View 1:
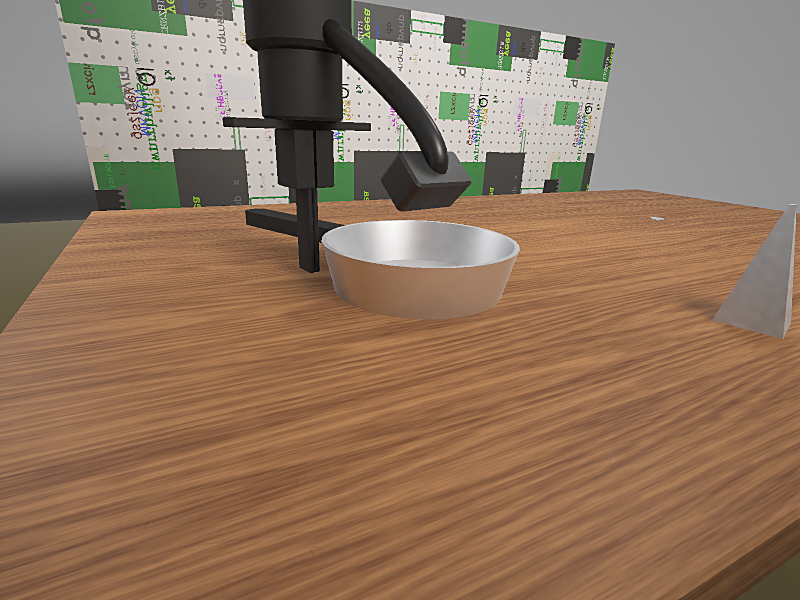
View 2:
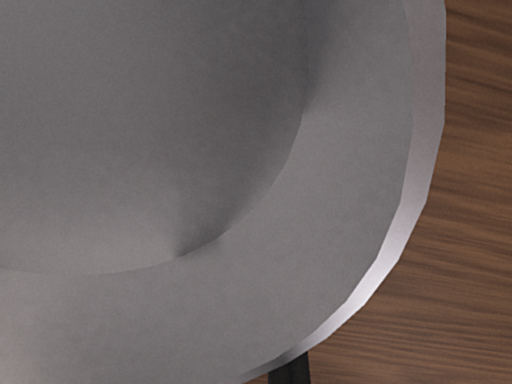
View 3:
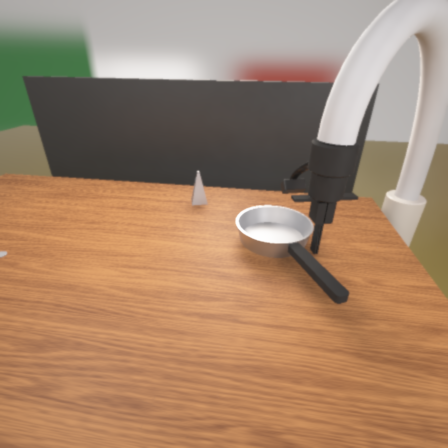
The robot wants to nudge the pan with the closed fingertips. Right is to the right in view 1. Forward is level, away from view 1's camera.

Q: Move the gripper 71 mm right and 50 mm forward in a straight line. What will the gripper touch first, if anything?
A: The pan
